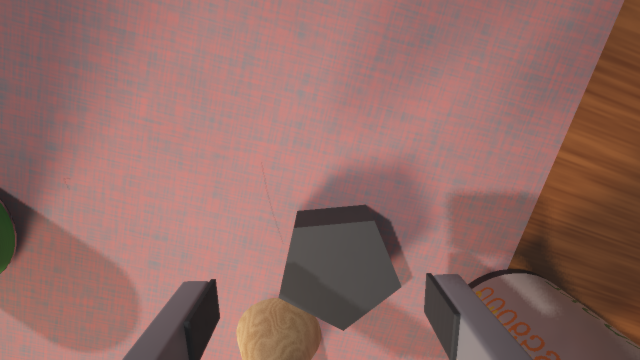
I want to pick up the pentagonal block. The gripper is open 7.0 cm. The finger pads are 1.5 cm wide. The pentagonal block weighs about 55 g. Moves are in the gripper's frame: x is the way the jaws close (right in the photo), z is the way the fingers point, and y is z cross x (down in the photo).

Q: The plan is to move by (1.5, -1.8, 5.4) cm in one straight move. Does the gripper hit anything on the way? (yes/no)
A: no

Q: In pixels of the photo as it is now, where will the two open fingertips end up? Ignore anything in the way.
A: (278, 200) and (417, 197)

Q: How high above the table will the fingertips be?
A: 1.2 cm

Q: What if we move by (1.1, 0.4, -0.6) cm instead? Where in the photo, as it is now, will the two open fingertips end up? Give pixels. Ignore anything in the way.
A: (248, 319) and (465, 313)
